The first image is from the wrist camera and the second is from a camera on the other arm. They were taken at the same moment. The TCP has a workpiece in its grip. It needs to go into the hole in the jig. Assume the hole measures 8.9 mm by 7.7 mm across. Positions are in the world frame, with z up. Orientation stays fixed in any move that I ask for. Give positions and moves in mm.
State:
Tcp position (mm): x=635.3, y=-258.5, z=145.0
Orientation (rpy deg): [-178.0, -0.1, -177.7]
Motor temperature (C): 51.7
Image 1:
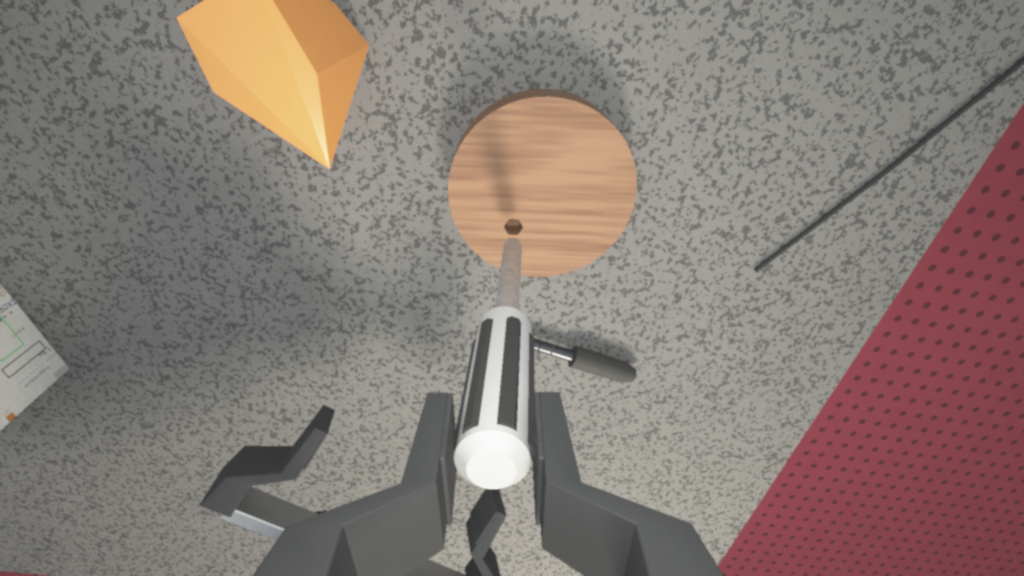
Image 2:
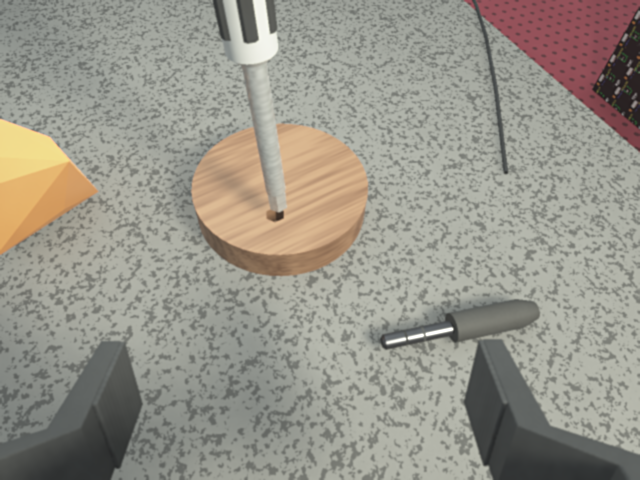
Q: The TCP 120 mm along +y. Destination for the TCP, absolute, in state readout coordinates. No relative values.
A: x=635.3, y=-138.5, z=145.0
